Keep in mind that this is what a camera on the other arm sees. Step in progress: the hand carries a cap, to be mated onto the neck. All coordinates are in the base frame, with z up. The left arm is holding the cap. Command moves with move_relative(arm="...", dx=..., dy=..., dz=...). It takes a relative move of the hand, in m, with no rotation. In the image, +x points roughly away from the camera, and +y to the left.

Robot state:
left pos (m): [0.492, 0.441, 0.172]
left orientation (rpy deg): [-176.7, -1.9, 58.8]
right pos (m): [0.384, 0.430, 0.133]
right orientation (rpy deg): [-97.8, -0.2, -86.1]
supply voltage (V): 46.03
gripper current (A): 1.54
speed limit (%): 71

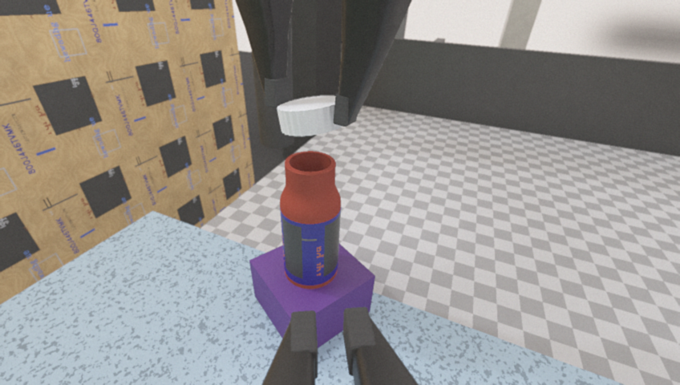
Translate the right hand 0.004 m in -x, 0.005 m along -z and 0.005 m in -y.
move_relative(arm="right", dx=-0.004, dy=-0.005, dz=-0.005)
